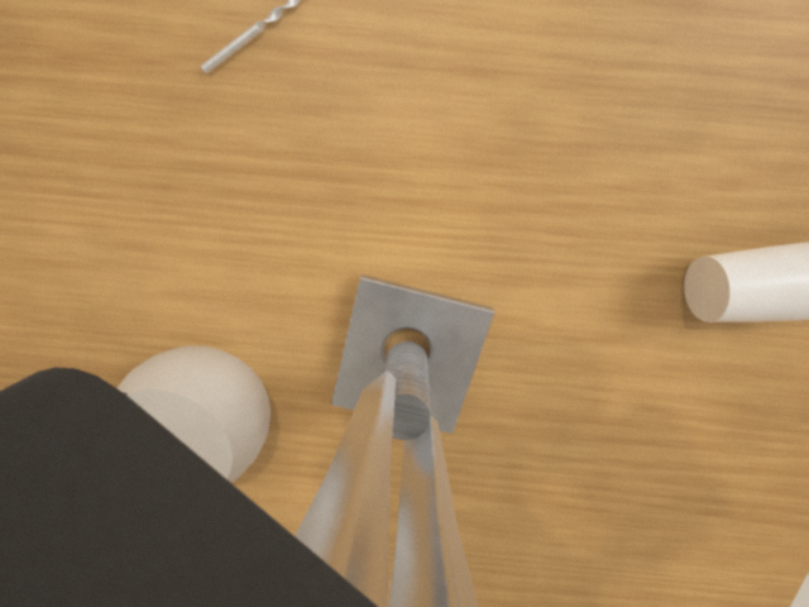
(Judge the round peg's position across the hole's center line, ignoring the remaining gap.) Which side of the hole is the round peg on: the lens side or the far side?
the far side
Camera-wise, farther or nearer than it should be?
Farther
